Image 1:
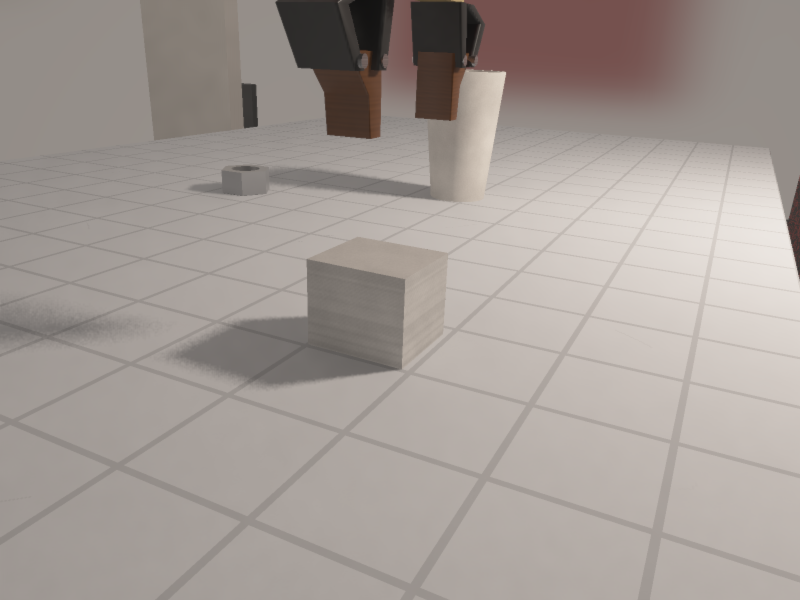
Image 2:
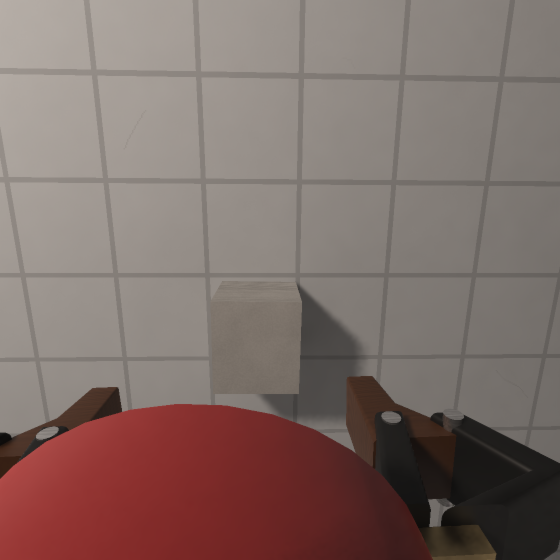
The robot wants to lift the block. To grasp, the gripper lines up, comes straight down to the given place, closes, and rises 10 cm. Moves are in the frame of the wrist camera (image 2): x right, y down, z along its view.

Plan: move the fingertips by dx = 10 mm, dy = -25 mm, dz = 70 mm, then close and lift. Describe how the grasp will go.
It's held firmly, and lifts cleanly.

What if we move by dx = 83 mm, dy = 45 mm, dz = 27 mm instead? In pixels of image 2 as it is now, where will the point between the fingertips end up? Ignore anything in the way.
(452, 495)

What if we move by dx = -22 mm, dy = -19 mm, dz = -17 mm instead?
(145, 358)
